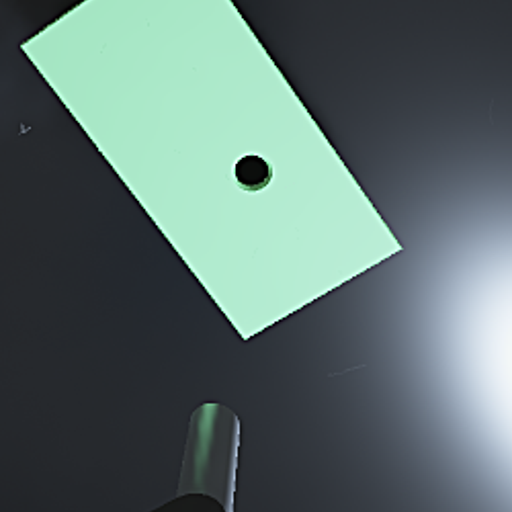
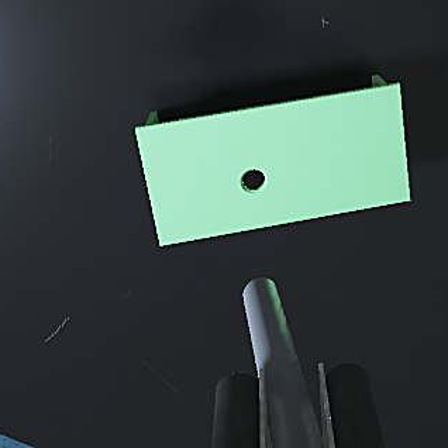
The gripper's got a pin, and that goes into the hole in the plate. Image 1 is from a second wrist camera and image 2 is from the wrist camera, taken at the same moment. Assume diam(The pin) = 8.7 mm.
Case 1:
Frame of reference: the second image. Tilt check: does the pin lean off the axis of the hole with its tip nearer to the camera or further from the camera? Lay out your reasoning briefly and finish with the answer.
If it were straight, the pin would be seen about 38° from end-on
It's seen about 34° from end-on
Its tail end leans 38 - 34 = 4° nearer to the camera, so its tip points further from the camera
Answer: Further
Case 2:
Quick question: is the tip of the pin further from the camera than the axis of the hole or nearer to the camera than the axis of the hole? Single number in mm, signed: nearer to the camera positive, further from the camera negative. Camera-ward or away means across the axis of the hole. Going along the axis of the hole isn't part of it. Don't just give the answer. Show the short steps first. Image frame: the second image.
The second image: tip at (259,292), hole at (253,181)
The first image: tip at (215,422), hole at (251,172)
Let g be the gap along the axis, d the offset away from the second image's camera, and s the offset to the right in the second image
s ≈ -2.2 mm
In the second image it looks 27.3 mm out along the axis: 0.46 g + 0.89 d + 0.01 s = 27.3
In the first image it looks 42.1 mm out along the axis: 0.39 g - 0.36 d - 0.84 s = 42.1
Solving: g = 89.1 mm, d = -15.3 mm
Answer: 15.3
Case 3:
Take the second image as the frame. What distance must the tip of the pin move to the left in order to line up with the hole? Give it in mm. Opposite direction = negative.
-2.2
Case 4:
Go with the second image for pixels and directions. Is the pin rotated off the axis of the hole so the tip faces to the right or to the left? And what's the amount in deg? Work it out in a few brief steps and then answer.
Tip at (259,292)
30 mm back along its center line: (282,382)
If it were straight, that would be at (270,393)
The difference has a component of 12.9 px to the right
At about 5.05 px/mm, that's 12.9 / 5.05 = 2.6 mm
Its tail end leans asin(2.6 / 30) = 5° that way, so its tip points to the left
Answer: Left, 5°
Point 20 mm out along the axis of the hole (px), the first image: (256,203)
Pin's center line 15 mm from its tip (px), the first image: (206,486)
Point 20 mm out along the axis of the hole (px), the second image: (257,205)
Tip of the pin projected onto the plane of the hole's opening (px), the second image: (244,149)
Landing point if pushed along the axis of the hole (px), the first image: (211,203)
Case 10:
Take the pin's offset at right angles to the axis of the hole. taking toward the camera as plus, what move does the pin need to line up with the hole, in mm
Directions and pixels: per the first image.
+8.8 mm
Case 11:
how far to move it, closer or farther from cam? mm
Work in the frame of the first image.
closer, 8.8 mm
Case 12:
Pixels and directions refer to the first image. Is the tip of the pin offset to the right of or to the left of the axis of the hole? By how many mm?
Left, 12.2 mm
